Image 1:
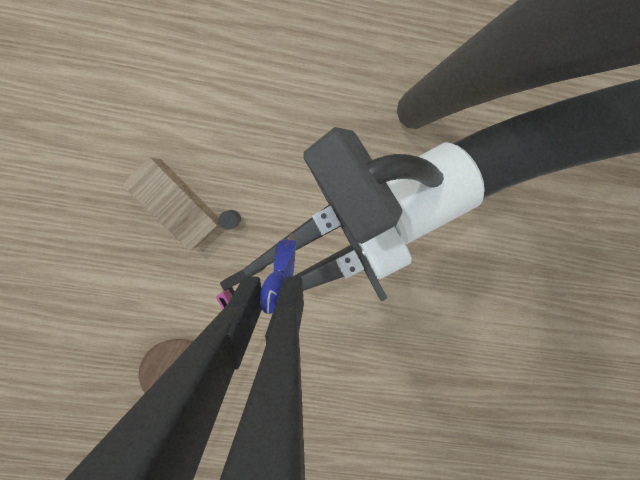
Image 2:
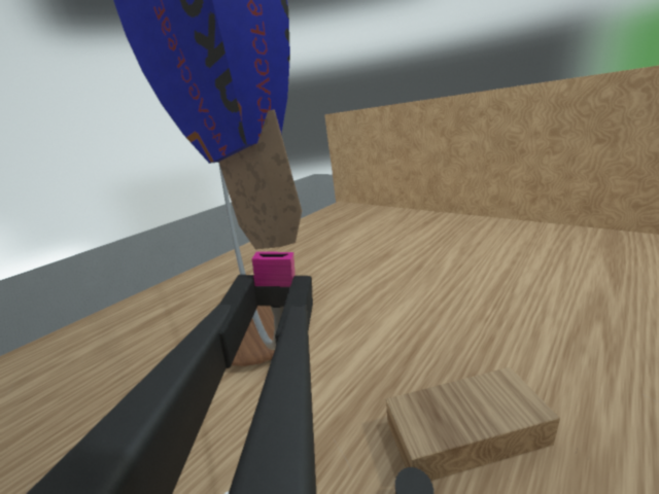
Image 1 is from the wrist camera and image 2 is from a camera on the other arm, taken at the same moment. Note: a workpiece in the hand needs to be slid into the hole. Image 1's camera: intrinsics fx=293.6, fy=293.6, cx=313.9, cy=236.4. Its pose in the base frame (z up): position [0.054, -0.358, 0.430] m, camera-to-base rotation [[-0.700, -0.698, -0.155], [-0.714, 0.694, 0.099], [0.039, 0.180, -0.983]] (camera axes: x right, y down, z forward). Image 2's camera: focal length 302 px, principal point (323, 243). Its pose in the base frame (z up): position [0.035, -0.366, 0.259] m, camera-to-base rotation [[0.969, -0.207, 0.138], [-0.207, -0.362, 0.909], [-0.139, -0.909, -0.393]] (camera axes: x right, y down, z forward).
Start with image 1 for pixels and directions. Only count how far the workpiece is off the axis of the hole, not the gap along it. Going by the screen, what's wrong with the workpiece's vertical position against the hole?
It's high

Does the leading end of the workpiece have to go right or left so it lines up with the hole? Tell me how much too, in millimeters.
left, 58 mm

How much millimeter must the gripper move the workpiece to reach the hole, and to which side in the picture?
58 mm to the left

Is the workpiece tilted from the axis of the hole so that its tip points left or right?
right

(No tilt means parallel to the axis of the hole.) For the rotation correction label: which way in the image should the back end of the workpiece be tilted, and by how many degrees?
Right, 3.6°

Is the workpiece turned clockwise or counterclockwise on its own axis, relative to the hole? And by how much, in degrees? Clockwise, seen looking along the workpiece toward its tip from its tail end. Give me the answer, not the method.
clockwise, 34.7 deg

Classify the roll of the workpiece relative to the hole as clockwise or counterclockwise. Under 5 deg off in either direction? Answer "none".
clockwise

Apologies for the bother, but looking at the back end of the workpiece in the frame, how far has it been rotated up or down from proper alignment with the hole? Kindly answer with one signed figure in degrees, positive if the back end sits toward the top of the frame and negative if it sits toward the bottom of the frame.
-18.3°
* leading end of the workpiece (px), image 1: (292, 238)
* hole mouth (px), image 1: (224, 303)
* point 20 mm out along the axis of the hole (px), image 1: (215, 312)
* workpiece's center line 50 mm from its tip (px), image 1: (278, 278)
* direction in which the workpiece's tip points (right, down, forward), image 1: [0.07, -0.38, 0.92]
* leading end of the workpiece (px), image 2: (271, 246)
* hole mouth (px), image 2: (273, 255)
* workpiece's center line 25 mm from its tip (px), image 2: (208, 37)
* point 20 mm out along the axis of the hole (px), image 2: (268, 209)
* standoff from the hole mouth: 40 mm
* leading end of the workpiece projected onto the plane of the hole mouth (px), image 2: (291, 445)
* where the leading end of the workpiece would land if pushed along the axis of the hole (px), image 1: (297, 234)

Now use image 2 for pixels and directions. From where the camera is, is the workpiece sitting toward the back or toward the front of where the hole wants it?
front
